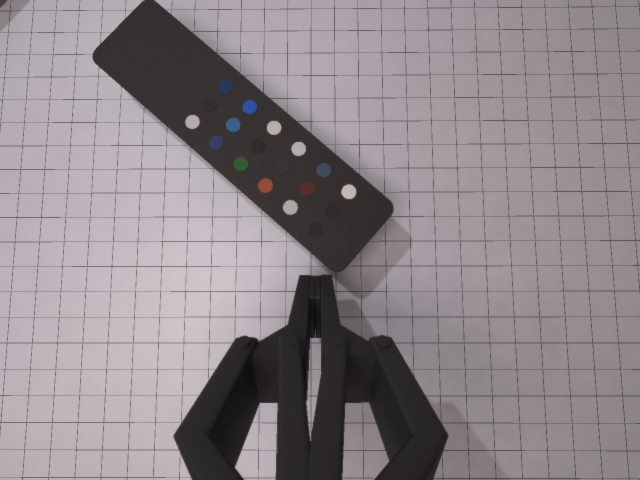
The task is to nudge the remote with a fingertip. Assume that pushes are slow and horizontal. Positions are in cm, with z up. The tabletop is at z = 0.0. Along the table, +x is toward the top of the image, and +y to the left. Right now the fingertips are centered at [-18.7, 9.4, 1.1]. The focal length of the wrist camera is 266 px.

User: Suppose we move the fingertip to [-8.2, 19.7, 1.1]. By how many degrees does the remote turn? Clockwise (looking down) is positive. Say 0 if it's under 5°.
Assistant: 0
